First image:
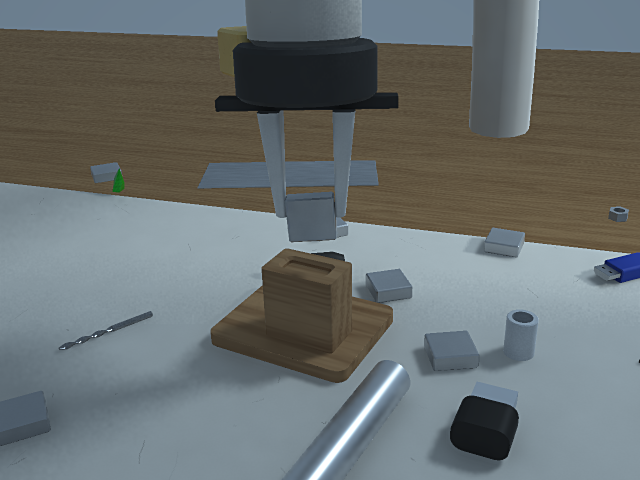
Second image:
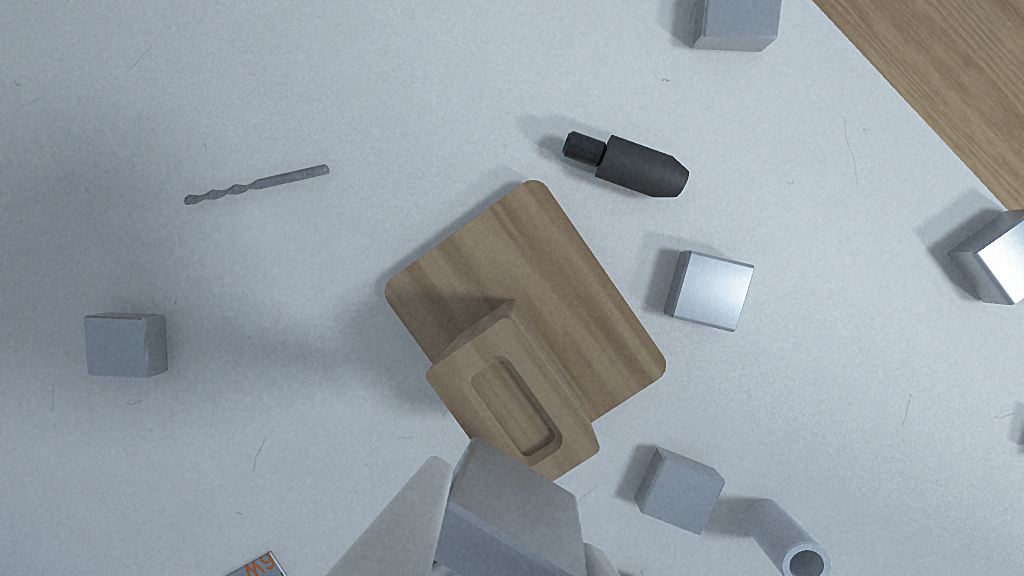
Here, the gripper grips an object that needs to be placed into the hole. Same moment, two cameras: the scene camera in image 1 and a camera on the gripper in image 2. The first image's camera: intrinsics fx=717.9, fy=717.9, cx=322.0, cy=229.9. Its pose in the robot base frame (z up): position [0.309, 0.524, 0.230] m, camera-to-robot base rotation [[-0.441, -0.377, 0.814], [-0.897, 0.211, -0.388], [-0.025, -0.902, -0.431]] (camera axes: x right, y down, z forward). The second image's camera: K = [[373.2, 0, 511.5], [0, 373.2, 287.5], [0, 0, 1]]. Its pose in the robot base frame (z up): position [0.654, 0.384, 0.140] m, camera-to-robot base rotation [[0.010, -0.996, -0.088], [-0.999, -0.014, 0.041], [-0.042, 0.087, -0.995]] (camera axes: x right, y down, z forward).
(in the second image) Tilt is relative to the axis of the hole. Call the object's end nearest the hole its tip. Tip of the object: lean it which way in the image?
Left

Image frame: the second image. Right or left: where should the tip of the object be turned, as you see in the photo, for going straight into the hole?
left

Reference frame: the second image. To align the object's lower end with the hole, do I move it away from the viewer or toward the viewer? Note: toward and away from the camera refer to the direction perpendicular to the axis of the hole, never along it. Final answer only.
toward

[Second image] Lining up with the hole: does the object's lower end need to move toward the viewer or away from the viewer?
toward

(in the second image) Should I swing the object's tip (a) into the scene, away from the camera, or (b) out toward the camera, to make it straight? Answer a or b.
b

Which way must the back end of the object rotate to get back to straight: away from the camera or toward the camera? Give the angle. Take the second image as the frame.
Away from the camera, 3°

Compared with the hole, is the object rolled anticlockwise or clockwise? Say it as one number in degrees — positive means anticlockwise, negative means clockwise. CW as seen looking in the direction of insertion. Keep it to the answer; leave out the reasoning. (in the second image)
25

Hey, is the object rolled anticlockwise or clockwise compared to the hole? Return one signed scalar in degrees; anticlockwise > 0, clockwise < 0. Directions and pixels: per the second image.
25

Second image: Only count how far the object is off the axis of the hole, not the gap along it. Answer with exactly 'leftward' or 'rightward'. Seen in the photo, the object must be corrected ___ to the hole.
leftward

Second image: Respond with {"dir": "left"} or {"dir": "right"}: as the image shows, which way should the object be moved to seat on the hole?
{"dir": "left"}
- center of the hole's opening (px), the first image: (306, 265)
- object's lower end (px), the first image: (313, 238)
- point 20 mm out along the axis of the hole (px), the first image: (305, 231)
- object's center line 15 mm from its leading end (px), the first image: (310, 210)
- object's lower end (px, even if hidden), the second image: (515, 482)
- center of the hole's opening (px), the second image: (512, 411)
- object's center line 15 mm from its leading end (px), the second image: (509, 533)
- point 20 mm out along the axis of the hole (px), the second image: (508, 453)
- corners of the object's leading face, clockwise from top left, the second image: (476, 437), (574, 496), (555, 527), (458, 468)
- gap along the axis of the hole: 18.8 mm
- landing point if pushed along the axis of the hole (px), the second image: (517, 437)
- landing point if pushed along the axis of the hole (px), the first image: (314, 270)

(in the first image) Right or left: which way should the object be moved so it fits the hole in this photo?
left

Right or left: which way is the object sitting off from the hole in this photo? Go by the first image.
right

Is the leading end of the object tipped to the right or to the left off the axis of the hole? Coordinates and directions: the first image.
right
